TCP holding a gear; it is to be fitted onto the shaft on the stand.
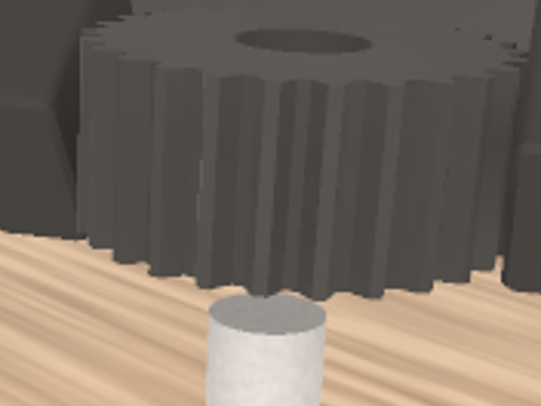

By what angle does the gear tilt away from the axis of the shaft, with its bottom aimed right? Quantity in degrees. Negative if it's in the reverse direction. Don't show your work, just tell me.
-1
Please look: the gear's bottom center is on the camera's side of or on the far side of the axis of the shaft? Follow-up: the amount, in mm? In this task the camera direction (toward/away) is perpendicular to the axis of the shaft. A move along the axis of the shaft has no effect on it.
Camera's side, 2.9 mm
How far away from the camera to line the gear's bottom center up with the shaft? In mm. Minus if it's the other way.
+2.9
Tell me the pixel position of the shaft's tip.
(267, 312)
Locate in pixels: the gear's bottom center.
(289, 227)
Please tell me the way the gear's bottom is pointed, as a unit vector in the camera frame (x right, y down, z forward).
[-0.03, 0.93, 0.37]
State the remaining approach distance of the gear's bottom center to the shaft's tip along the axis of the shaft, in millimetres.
8.4 mm
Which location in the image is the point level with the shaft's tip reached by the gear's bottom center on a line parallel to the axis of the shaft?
(283, 326)
